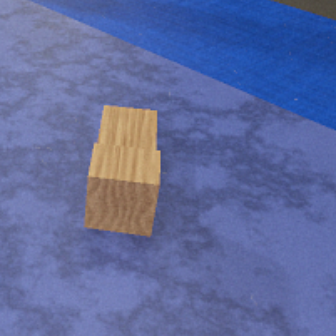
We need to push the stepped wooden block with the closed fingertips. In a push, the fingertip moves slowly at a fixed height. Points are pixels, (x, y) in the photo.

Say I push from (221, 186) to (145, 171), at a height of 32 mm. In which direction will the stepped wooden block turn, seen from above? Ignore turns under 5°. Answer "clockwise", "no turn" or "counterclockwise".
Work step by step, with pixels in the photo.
In the photo, it goes mostly left.
The center of mass is at (124, 166). Projected to the push's height, it's at (127, 140).
The push's line passes below the center of mass.
Pushing left, below the center of mass, turns it clockwise.
Answer: clockwise
